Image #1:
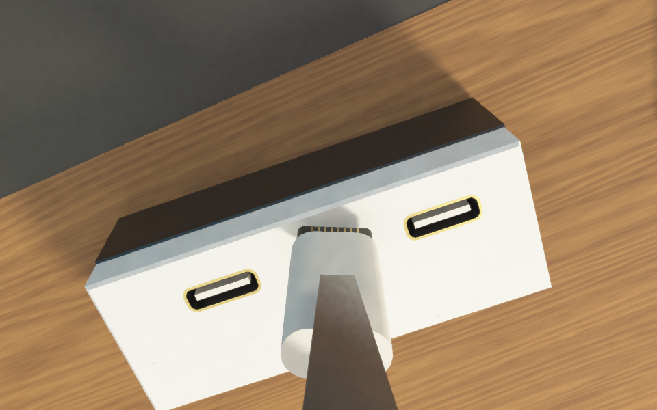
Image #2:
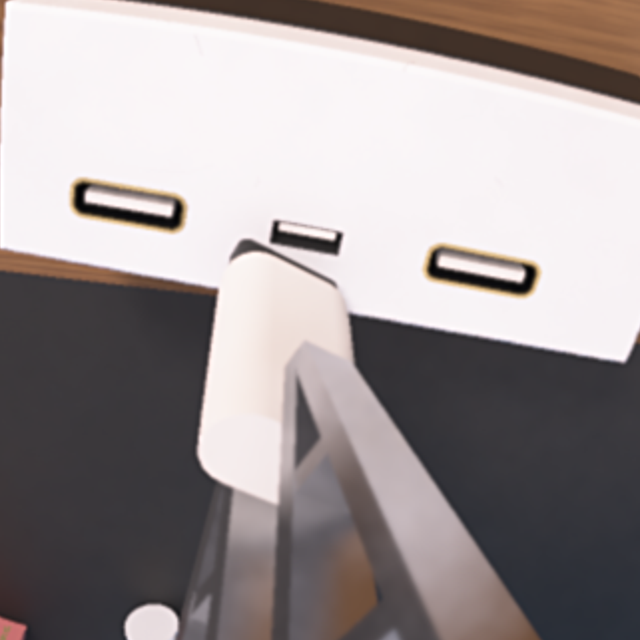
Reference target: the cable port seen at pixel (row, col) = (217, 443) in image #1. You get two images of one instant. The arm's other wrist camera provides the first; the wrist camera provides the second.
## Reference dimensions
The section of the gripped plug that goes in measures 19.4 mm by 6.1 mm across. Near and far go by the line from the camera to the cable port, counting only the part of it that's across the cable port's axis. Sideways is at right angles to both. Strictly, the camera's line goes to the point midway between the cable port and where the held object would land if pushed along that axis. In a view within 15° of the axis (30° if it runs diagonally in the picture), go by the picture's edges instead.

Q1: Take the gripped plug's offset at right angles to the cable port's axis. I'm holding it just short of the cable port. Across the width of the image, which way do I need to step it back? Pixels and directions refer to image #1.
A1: To the right.

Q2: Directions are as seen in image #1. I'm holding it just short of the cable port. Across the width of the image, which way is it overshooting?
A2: To the left.

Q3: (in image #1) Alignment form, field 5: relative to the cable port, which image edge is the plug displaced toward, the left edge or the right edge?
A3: Left edge

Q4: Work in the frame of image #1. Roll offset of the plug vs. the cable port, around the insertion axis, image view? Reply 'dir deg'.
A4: cw 20

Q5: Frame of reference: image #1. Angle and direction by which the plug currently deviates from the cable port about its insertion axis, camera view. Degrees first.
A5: 20° clockwise

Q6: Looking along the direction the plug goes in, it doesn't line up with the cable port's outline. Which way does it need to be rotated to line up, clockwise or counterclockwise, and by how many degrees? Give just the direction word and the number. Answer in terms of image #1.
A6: counterclockwise 20

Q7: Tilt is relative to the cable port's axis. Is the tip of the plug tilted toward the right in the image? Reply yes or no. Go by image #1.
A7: yes

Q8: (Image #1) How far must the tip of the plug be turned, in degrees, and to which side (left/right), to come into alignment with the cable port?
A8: 5 degrees, left
